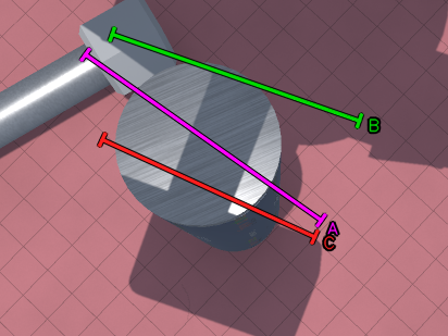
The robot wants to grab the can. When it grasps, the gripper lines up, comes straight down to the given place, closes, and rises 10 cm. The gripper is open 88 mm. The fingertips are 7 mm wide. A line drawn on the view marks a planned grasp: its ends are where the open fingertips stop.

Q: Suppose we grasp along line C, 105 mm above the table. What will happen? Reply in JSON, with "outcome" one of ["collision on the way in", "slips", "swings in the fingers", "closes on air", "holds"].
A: {"outcome": "holds"}
